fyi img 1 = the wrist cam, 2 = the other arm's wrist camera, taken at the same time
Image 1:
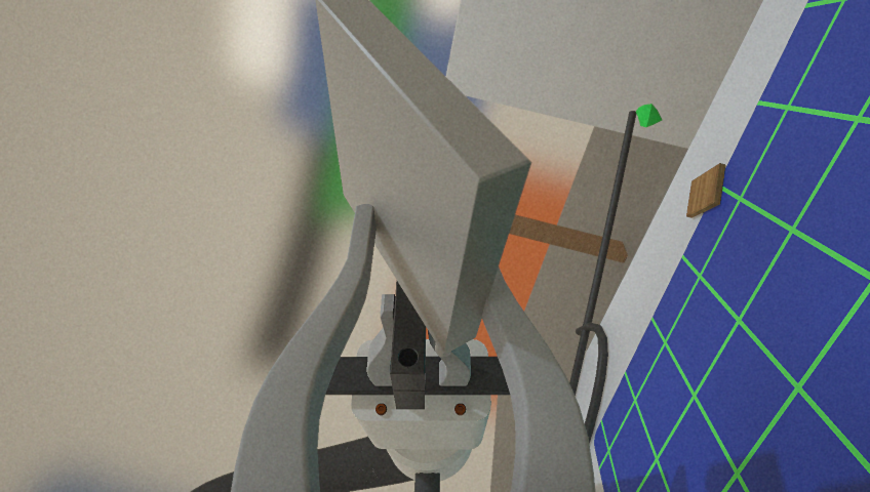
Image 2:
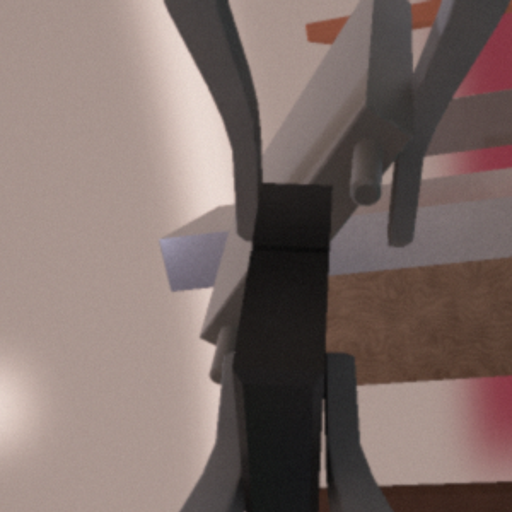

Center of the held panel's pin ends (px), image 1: (402, 285)
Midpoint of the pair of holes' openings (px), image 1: (411, 284)
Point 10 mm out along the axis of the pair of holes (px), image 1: (410, 267)
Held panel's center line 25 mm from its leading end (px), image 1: (403, 231)
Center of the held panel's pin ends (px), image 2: (283, 298)
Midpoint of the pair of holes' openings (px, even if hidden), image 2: (296, 335)
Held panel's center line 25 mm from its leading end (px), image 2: (298, 213)
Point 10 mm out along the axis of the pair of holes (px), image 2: (300, 294)
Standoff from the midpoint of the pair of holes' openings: 5.1 mm
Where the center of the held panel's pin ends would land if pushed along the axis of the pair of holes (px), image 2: (281, 319)
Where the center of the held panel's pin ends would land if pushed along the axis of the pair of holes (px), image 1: (403, 293)

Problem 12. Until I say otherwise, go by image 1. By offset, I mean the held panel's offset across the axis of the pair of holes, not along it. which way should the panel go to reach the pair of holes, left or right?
right

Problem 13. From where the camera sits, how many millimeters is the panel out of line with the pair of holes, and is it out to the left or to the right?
2.7 mm, to the left

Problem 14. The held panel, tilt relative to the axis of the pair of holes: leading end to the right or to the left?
Left

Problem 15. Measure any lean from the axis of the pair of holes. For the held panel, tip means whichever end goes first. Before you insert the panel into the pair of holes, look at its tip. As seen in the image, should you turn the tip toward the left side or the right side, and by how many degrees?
The right side, 3 degrees

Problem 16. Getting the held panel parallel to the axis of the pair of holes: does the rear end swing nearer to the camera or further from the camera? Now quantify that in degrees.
1° nearer

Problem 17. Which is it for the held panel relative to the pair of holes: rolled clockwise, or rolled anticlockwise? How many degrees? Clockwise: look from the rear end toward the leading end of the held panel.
31° anticlockwise

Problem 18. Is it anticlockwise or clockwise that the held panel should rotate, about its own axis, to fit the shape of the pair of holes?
Clockwise

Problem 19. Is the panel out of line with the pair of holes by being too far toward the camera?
Yes

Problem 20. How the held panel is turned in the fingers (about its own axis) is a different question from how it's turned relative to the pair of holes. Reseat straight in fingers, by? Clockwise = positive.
+31°

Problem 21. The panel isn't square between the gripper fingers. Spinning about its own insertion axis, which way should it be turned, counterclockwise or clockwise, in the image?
clockwise

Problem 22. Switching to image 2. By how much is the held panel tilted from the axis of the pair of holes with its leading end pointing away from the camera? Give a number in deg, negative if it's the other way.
-1
